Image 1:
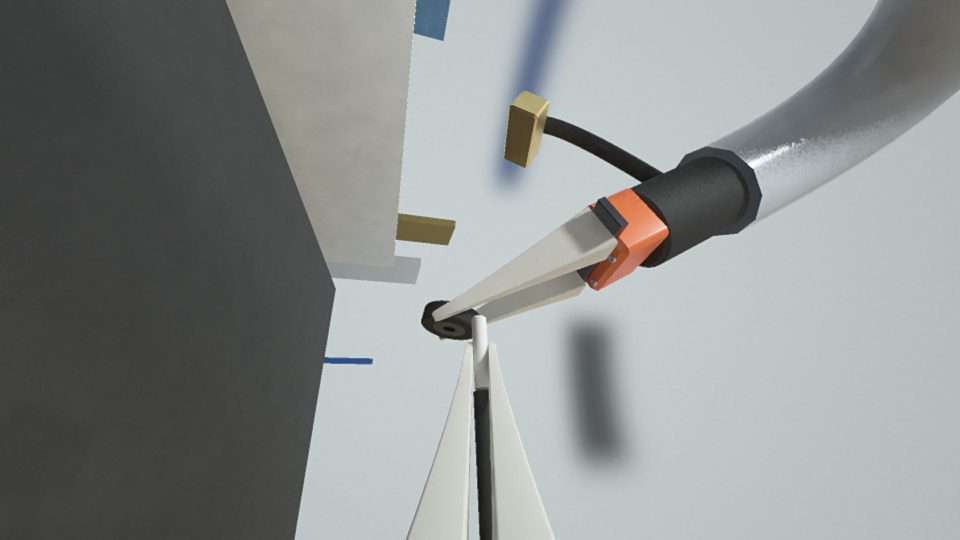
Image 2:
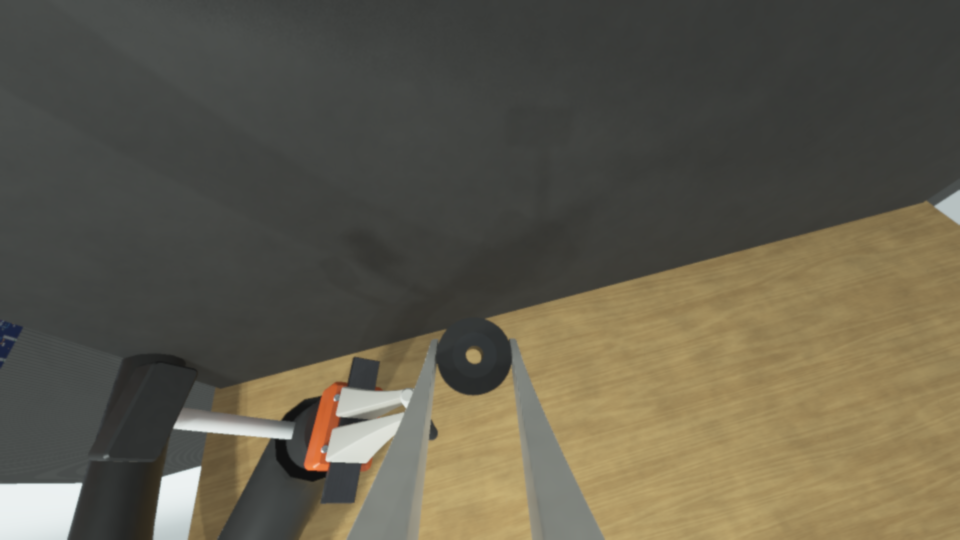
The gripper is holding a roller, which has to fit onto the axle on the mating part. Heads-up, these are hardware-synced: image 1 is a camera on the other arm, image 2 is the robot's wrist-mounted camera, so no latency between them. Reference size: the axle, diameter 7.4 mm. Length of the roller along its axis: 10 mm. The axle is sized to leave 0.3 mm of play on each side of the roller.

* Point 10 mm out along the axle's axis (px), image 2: (403, 389)
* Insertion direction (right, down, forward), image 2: [-0.01, 0.57, 0.82]

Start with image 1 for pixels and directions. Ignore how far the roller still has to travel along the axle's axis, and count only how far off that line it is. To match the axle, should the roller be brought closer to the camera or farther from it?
Closer

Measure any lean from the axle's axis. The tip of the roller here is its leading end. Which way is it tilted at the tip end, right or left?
left

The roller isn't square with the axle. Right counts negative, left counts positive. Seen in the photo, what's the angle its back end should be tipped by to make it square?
13°
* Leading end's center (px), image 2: (473, 357)
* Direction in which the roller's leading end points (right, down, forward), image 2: [-0.10, 0.37, 0.92]
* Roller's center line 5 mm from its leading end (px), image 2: (473, 356)
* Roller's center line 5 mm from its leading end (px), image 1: (450, 321)
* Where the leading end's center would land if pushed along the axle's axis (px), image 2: (473, 360)
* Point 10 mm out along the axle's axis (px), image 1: (477, 299)
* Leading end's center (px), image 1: (449, 329)

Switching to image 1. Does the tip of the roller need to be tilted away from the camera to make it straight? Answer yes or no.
yes

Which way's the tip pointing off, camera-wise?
Toward the camera.
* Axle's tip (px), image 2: (407, 395)
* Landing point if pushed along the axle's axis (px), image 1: (449, 335)
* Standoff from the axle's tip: 4 mm
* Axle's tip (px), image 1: (478, 317)

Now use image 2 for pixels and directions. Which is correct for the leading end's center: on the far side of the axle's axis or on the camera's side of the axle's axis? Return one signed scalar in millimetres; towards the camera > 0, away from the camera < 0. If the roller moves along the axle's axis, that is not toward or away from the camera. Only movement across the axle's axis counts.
-6
